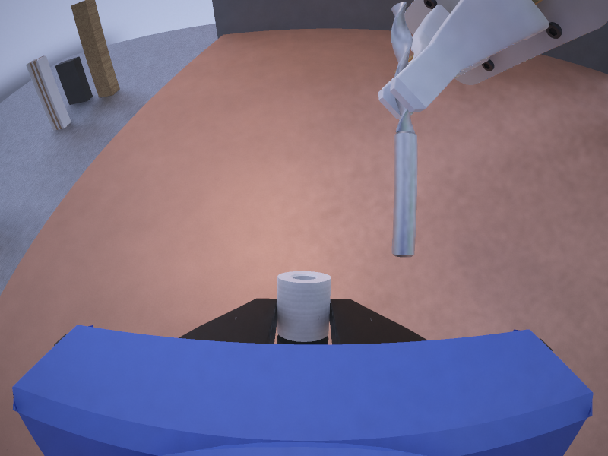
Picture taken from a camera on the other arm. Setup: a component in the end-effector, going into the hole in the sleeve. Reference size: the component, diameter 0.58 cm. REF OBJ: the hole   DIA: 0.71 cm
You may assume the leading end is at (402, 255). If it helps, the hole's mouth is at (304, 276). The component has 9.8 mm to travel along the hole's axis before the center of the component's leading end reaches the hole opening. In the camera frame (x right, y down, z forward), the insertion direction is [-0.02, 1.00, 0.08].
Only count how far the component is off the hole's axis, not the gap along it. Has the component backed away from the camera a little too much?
No

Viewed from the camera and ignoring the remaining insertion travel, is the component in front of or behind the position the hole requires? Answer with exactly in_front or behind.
in_front

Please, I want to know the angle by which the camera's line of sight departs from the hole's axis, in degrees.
77

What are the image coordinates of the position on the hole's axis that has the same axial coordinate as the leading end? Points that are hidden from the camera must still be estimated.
(305, 244)

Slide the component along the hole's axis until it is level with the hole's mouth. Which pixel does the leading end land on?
(400, 294)

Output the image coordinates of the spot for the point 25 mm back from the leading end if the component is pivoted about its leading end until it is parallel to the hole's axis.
(405, 154)
